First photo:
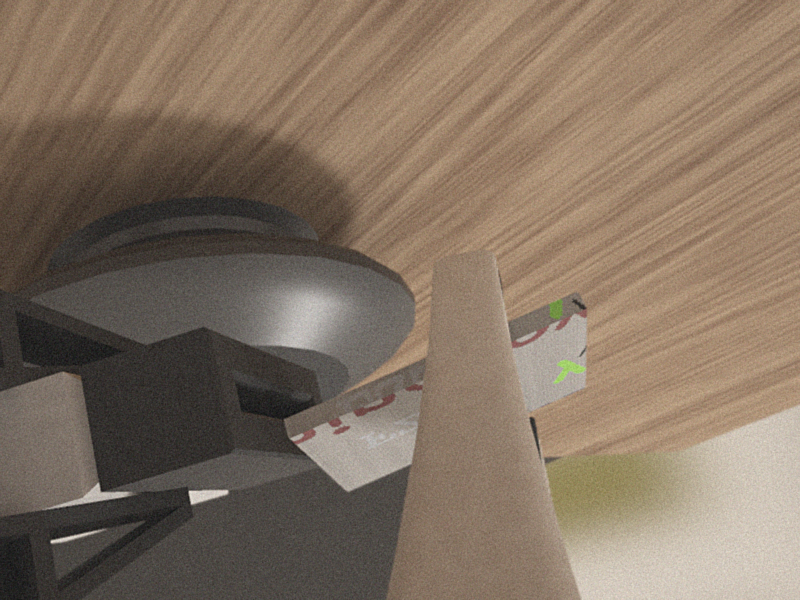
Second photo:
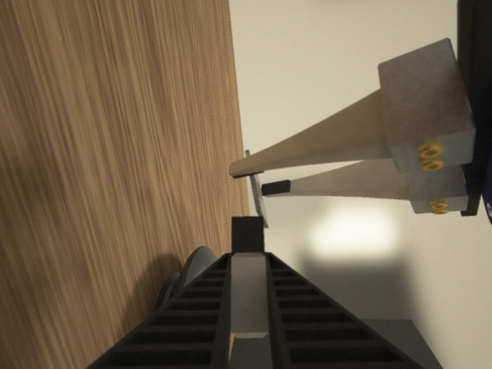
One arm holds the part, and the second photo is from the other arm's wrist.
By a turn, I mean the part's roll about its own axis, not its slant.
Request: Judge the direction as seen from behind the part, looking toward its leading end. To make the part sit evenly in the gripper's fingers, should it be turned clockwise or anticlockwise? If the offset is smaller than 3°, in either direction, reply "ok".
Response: clockwise
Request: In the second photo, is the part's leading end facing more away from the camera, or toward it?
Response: toward
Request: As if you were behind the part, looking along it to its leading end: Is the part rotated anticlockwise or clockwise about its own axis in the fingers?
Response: anticlockwise
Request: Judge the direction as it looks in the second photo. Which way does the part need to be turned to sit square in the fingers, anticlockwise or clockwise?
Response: anticlockwise
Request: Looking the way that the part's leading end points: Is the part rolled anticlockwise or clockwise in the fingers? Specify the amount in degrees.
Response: anticlockwise, 23°
